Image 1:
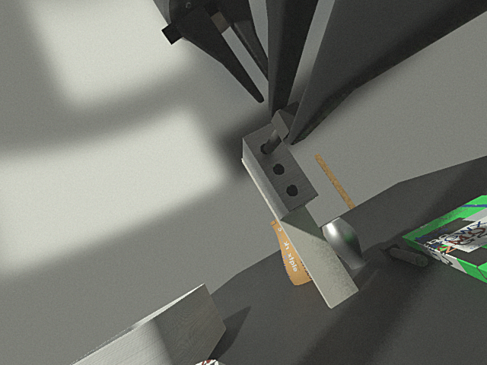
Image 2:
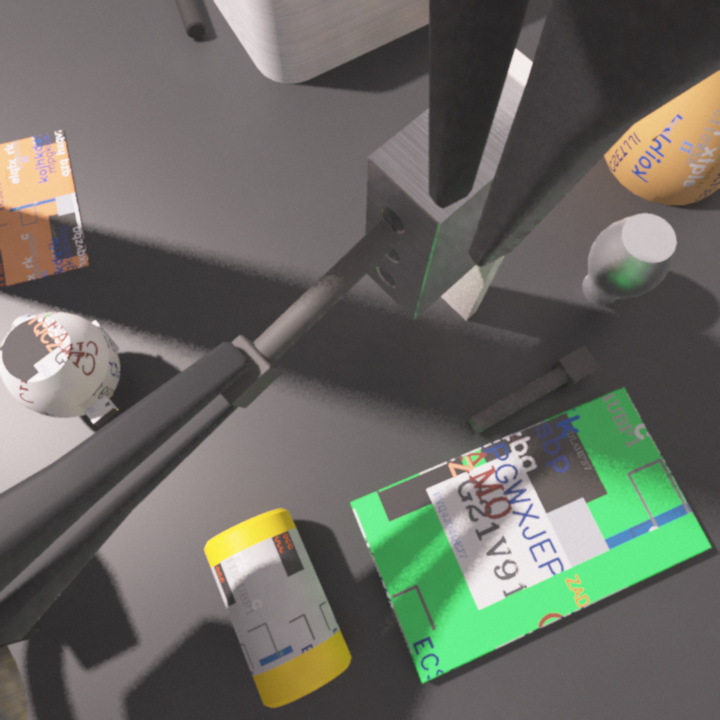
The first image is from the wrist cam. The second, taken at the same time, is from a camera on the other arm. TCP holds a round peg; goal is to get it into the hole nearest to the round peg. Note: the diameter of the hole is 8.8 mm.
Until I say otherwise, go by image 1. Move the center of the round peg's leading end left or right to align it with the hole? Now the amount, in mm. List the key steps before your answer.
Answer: Tip at (268, 148), hole at (265, 148)
Gap along the axis ≈ 2.4 mm
Pushed straight in, it lands at (268, 149)
Its miss has a component of 2.7 px right
Scale that way ≈ 1.25 px/mm
Offset = 2.7 / 1.25 = 2.2 mm
Final answer: left, 2.2 mm
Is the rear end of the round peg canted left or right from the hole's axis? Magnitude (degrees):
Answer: right, 7°
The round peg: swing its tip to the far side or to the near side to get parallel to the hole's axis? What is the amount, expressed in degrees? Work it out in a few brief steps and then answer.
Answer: Tip at (268, 148)
50 mm back along its center line: (284, 127)
If it were straight, that would be at (276, 114)
The difference has a component of 10.3 px to the near side
At about 1.5 px/mm, that's 10.3 / 1.5 = 6.9 mm
Its rear end leans asin(6.9 / 50) = 8° that way, so its tip points to the far side
Final answer: near side, 8°
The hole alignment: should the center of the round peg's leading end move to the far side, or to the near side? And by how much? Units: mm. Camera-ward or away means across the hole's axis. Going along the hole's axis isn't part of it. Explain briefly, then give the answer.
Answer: Image 1: tip at (268, 148), hole at (265, 148)
Image 2: tip at (390, 231), hole at (392, 220)
Let g be the gap along the axis, d the offset away from image 1's camera, and s the offset to the right in image 1
s ≈ 2.2 mm
In image 1 it looks 0.8 mm out along the axis: 0.41 g + 0.91 d - 0.01 s = 0.8
In image 2 it looks 2.6 mm out along the axis: 0.92 g - 0.35 d + 0.14 s = 2.6
Solving: g = 2.4 mm, d = -0.2 mm
Final answer: far side, 0.2 mm
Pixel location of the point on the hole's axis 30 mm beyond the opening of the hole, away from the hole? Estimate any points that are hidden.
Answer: (269, 131)
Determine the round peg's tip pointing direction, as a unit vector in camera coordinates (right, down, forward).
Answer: [-0.09, 0.12, 0.99]
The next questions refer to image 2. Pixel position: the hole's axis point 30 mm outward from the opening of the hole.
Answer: (315, 284)
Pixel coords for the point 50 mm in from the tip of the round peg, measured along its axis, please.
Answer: (266, 350)
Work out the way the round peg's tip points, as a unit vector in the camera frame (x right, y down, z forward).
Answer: [0.72, -0.70, 0.03]
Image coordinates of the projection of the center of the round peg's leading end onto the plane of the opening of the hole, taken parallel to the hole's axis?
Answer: (396, 226)
